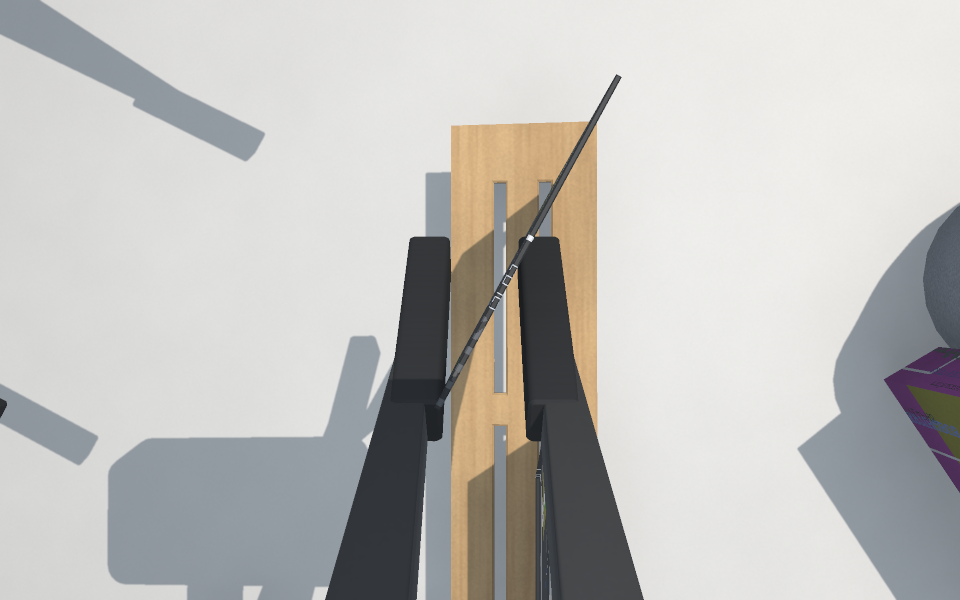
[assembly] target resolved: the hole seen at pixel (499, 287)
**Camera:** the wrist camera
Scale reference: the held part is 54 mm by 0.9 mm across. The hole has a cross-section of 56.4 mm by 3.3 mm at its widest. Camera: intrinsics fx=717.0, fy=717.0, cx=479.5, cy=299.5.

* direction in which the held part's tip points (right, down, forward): [0.01, 0.01, 1.00]
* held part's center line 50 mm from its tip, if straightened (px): (487, 259)
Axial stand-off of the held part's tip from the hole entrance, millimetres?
Unclear when looking along the axis: about 0 to 11 mm. A side view would help.
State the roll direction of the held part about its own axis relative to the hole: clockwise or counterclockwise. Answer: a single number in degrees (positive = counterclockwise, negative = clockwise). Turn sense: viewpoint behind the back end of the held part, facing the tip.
-29
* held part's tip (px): (508, 271)
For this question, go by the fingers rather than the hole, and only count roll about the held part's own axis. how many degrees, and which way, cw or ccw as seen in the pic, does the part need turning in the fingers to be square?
29° ccw
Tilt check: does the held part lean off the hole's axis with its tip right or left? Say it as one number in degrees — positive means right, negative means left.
-6
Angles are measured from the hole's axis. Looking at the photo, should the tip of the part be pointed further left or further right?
It should be pointed further right.
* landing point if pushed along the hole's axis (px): (509, 272)
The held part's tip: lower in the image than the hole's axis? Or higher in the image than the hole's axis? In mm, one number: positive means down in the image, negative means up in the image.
-4.1
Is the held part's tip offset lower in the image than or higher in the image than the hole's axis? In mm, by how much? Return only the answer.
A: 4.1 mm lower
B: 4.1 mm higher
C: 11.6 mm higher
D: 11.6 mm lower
B
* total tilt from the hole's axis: 6°
